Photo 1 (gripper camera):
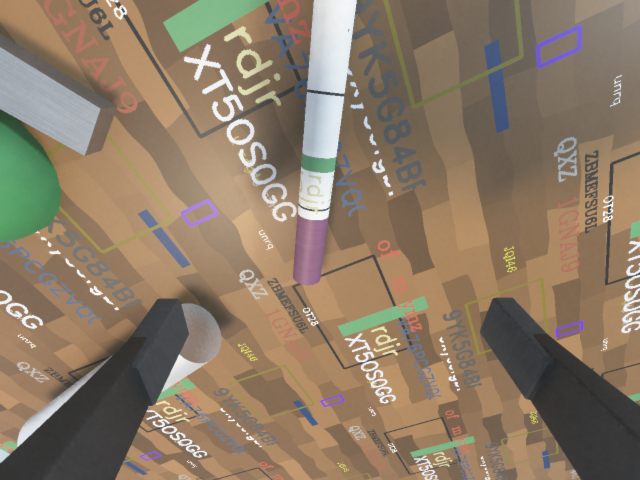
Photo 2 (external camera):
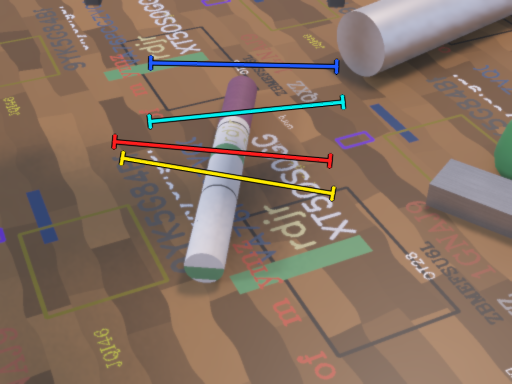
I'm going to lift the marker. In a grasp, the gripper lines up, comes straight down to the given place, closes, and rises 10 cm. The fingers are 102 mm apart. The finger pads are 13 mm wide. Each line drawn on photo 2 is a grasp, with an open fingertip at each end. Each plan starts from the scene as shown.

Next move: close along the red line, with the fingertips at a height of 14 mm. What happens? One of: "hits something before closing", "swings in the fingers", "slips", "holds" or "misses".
slips

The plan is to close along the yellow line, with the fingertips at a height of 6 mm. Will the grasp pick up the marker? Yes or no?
Yes

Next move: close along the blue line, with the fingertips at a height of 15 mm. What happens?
The fingers miss it, and close on air.
